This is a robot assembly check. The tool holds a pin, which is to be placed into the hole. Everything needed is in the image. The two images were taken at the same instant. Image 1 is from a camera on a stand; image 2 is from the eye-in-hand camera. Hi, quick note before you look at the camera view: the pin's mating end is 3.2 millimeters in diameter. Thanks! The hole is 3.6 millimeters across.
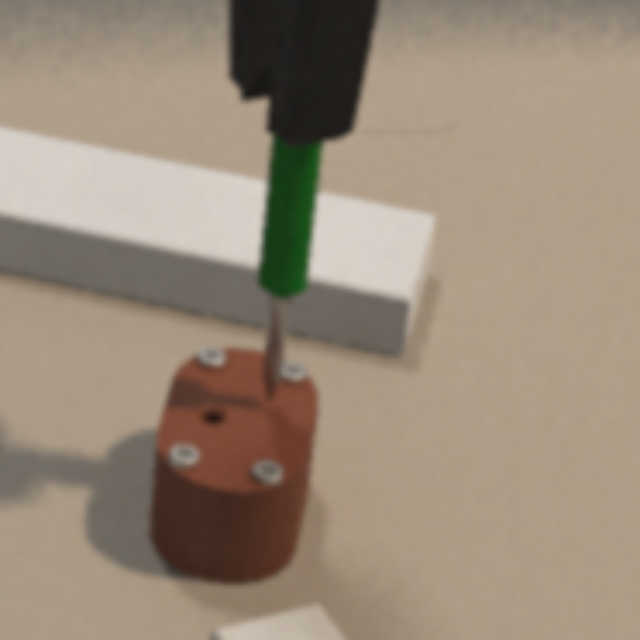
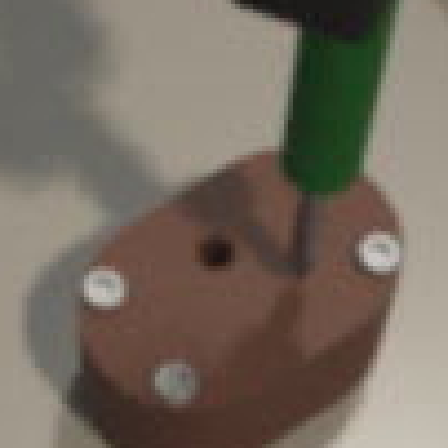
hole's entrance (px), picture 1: [212, 414]
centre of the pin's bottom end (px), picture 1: [269, 401]
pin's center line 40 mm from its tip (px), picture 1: [290, 201]
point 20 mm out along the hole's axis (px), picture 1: [222, 316]
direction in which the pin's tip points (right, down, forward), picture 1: [0.00, 0.88, 0.47]
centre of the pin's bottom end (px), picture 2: [299, 279]
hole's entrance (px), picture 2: [215, 250]
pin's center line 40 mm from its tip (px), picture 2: [338, 65]
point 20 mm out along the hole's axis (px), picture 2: [224, 152]
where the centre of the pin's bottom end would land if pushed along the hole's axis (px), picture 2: [298, 283]
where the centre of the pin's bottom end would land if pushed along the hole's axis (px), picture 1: [269, 406]
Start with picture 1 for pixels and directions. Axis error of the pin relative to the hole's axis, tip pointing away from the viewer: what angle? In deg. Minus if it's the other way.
0
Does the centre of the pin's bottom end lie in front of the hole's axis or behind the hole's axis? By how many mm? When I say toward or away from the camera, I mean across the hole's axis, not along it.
behind, 4.3 mm
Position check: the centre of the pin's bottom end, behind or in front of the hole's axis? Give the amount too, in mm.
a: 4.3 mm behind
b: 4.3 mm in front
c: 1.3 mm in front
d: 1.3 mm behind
a
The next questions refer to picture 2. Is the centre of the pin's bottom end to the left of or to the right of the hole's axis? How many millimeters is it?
right, 9.6 mm
